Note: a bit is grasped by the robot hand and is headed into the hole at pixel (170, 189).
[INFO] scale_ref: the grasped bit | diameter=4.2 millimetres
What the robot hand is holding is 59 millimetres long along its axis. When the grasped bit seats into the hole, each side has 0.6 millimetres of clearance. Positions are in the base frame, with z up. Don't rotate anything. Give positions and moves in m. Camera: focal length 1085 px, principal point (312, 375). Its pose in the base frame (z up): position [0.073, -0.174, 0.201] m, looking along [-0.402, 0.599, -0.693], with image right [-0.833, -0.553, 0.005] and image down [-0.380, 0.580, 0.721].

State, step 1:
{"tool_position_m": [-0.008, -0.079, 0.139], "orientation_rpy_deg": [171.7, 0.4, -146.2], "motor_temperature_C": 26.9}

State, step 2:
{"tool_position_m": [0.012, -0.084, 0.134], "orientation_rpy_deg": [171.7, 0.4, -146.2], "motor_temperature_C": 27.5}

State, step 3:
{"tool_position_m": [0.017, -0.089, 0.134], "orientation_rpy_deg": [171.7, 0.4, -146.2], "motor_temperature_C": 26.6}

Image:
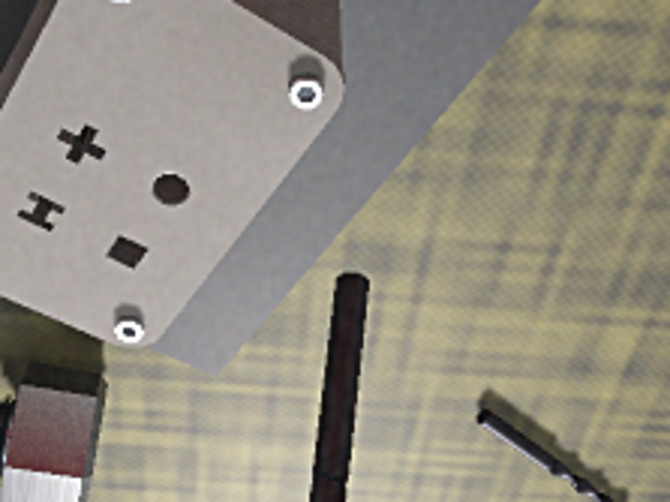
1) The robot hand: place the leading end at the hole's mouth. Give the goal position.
[0.033, -0.066, 0.101]
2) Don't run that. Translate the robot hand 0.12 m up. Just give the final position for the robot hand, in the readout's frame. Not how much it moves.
[0.017, -0.089, 0.254]
